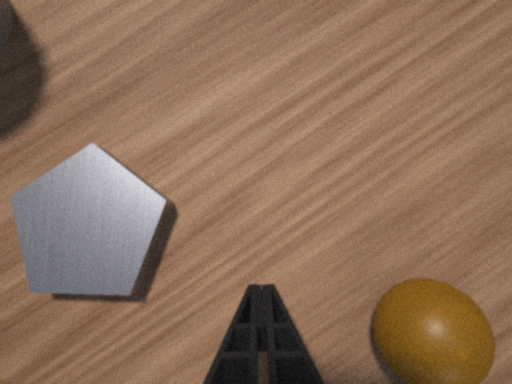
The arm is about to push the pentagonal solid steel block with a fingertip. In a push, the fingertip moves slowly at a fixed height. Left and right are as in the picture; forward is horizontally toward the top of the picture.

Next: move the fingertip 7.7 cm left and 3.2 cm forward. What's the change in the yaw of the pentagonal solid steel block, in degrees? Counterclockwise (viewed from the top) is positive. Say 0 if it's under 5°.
0
